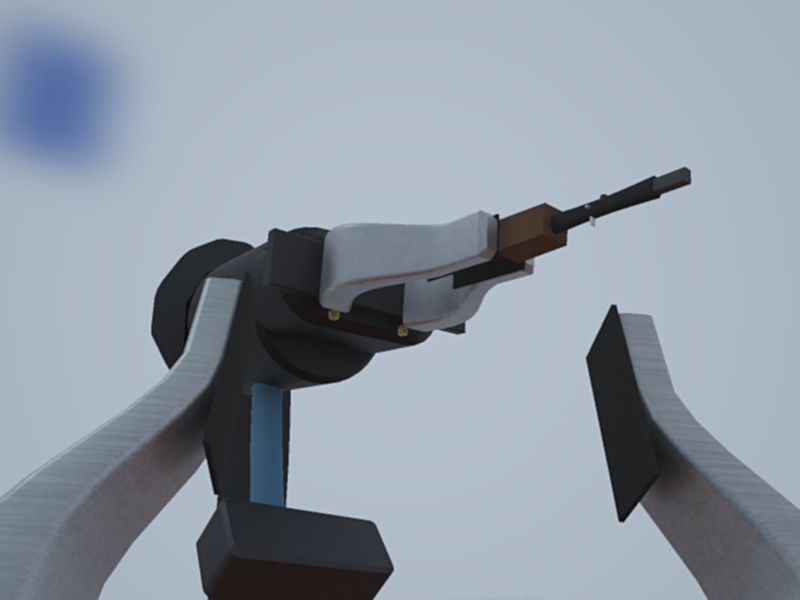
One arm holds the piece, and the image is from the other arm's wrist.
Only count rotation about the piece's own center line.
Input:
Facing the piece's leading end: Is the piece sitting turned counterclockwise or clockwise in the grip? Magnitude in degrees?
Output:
clockwise, 5°
